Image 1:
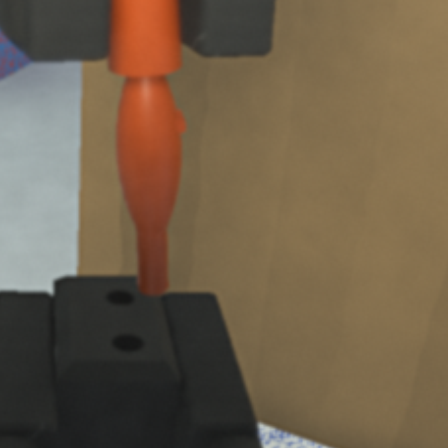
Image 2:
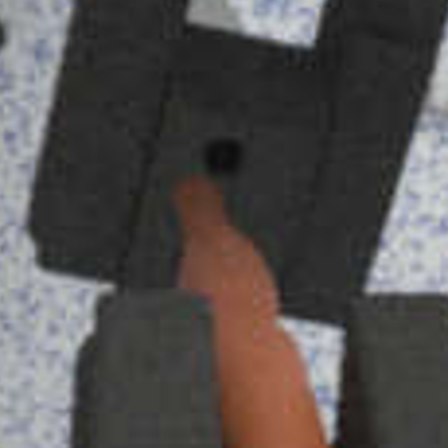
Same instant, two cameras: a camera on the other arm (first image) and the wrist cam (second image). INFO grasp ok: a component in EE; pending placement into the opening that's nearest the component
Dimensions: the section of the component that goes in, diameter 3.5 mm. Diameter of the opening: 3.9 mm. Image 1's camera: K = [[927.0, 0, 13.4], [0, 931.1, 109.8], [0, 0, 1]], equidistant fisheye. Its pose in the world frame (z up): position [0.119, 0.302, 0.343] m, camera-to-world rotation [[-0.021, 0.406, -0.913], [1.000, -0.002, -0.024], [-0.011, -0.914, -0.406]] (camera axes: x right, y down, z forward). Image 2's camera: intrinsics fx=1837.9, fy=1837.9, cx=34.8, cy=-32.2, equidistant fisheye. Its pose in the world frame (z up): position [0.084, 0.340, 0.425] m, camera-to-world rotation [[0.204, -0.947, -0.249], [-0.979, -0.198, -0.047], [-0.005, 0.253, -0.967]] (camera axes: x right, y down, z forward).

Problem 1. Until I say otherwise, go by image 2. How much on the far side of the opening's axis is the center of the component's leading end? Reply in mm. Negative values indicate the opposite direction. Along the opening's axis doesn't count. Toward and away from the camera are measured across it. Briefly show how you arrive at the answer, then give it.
Image 2: leading end at (197, 195), opening at (223, 158)
Image 1: leading end at (153, 287), opening at (128, 343)
Let g be the gap along the axis, d the offset away from image 2's camera, and s the offset to the right in image 2
s ≈ -2.5 mm
In image 2 it looks 2.9 mm out along the axis: 0.45 g + 0.89 d + 0.02 s = 2.9
In image 1 it looks 6.5 mm out along the axis: 0.85 g + 0.47 d - 0.23 s = 6.5
Solving: g = 7.1 mm, d = -0.3 mm
Final answer: -0.3

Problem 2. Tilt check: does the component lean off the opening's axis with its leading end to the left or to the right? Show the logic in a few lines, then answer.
Leading end at (197, 195)
30 mm back along its center line: (255, 392)
If it were straight, that would be at (209, 395)
The difference has a component of 46.2 px to the right
At about 14.42 px/mm, that's 46.2 / 14.42 = 3.2 mm
Its back end leans asin(3.2 / 30) = 6° that way, so its leading end points to the left
Final answer: left
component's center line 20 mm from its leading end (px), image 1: (147, 124)
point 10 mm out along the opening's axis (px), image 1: (134, 268)
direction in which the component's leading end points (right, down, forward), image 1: [0.09, 0.94, 0.33]
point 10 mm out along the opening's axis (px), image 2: (229, 212)
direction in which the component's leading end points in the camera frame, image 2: [-0.06, -0.35, 0.94]
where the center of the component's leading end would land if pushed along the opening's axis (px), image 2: (195, 156)
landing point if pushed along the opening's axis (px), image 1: (148, 341)

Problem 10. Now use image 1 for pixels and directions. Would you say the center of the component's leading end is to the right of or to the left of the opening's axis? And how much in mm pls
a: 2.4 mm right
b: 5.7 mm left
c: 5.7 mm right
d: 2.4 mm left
a

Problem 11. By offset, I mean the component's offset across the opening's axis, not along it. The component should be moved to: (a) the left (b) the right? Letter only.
a

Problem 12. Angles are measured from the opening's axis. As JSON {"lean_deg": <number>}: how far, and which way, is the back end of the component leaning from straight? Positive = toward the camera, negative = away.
{"lean_deg": 2}
